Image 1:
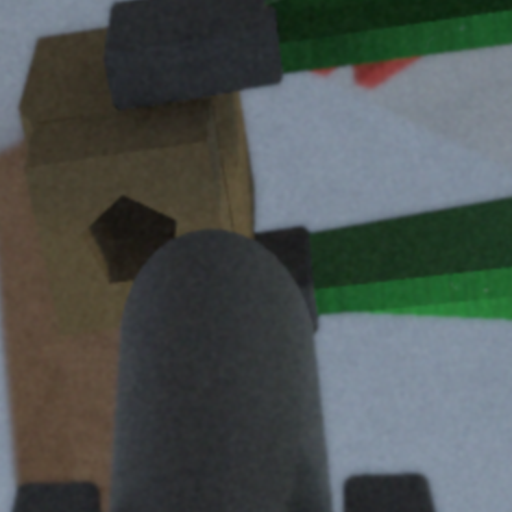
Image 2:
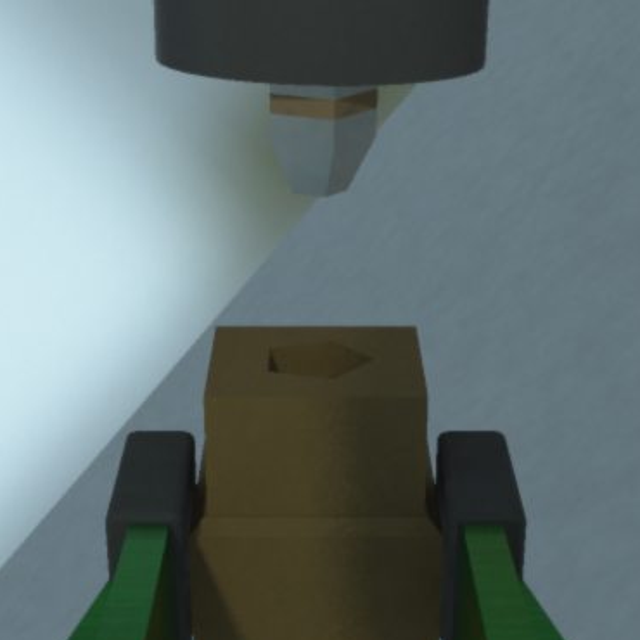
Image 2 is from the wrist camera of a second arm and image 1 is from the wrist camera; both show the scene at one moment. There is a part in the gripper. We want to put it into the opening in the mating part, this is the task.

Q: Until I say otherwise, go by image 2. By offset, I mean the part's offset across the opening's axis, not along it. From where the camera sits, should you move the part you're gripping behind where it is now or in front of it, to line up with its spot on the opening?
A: Behind

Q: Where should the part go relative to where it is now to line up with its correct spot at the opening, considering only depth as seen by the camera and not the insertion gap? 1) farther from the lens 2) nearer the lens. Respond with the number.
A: 1

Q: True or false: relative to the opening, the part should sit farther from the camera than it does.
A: True

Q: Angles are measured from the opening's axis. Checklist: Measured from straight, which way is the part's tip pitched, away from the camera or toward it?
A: The tip is pitched 2° away from the camera.
